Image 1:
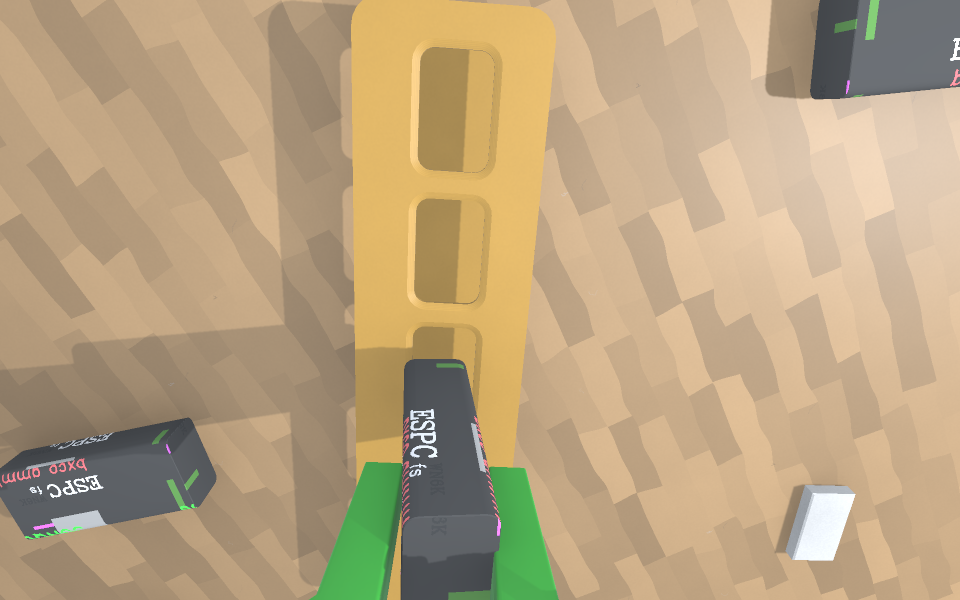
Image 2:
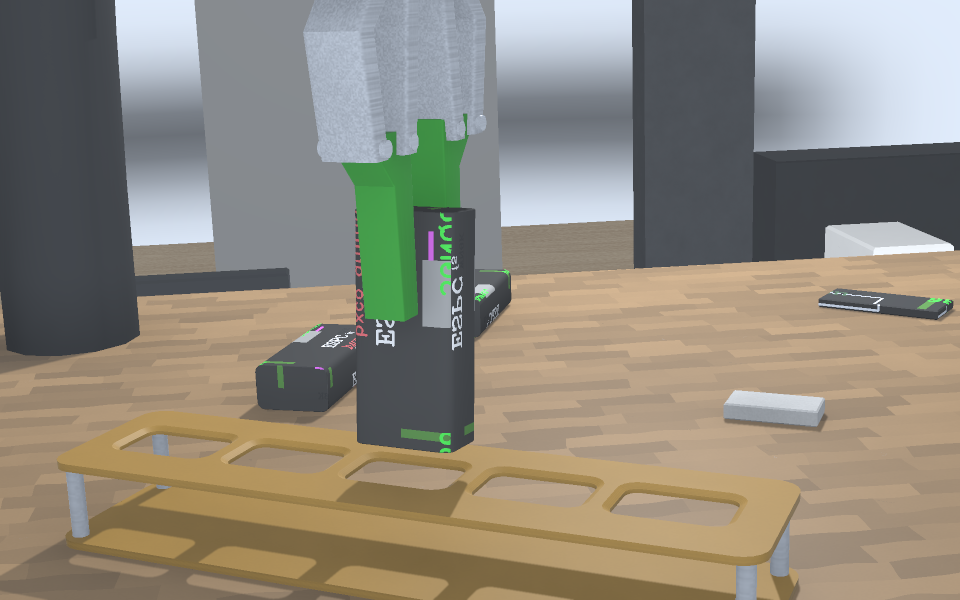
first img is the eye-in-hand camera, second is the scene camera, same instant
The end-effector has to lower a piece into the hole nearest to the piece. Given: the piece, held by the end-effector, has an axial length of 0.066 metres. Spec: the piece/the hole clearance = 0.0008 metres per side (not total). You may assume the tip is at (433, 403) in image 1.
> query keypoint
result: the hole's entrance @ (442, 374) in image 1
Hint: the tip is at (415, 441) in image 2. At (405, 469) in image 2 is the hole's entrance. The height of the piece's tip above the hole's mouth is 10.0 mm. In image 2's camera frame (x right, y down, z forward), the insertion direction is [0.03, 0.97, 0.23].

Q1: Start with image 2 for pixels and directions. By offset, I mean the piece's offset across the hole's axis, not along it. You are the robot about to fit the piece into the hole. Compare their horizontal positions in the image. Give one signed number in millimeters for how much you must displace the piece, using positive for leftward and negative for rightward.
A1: +3 mm
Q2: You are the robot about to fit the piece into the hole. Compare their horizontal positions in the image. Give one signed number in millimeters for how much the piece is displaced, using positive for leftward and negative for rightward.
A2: -3 mm
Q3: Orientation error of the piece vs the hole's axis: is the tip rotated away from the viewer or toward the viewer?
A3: Toward
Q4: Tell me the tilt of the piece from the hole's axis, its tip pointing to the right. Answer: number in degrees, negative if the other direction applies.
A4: -3
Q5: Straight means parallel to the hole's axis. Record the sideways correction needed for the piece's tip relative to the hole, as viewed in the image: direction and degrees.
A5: Right, 3°
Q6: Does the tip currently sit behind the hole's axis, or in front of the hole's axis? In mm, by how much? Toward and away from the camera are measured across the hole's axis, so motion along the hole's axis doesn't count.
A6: 4 mm in front
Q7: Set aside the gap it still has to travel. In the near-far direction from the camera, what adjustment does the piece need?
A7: Move it farther from the camera.
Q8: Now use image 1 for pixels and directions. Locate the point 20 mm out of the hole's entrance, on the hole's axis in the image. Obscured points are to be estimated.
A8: (440, 407)
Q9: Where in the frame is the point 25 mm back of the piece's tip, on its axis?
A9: (438, 452)
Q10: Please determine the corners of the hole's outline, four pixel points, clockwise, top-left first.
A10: (412, 327), (476, 330), (470, 419), (410, 416)
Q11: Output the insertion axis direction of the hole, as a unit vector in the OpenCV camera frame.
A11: [-0.03, -0.33, 0.94]
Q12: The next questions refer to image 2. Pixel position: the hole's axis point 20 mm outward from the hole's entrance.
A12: (401, 403)
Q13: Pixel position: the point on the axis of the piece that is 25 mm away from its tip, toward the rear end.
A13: (415, 354)
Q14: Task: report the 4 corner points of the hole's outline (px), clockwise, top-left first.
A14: (339, 475), (372, 452), (469, 464), (440, 488)
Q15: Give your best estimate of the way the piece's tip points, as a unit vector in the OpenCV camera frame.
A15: [-0.01, 0.99, 0.14]
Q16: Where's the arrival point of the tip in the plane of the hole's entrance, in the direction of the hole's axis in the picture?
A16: (417, 474)
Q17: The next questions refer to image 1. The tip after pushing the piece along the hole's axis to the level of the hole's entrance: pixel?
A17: (435, 387)
